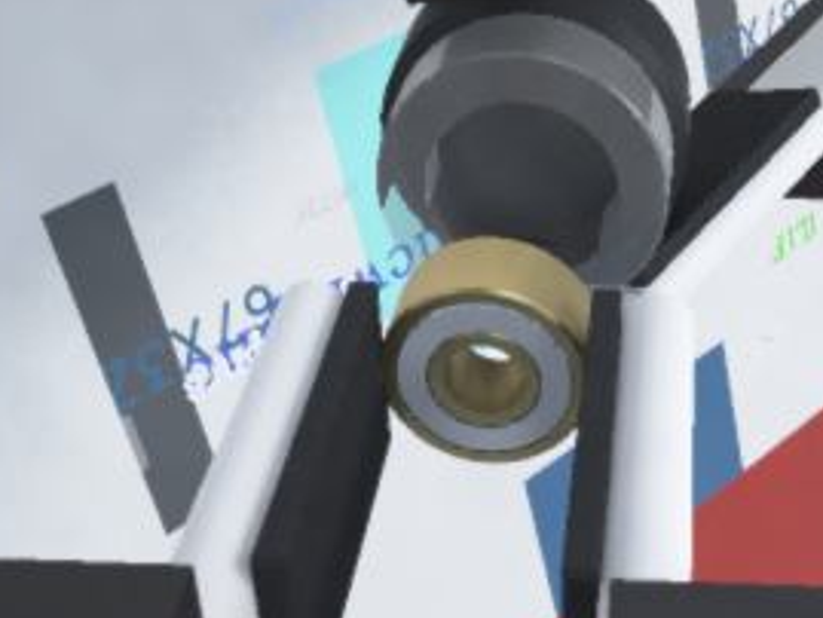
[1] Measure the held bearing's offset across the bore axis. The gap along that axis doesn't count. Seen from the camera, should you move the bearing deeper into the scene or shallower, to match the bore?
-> Shallower
